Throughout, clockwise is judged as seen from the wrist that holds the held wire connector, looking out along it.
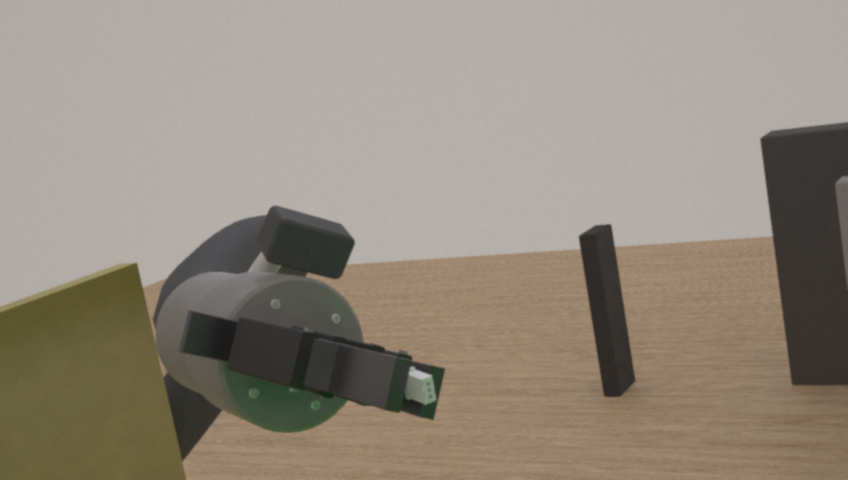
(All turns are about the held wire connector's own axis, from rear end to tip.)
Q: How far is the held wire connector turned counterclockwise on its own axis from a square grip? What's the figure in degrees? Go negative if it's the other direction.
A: -27.8
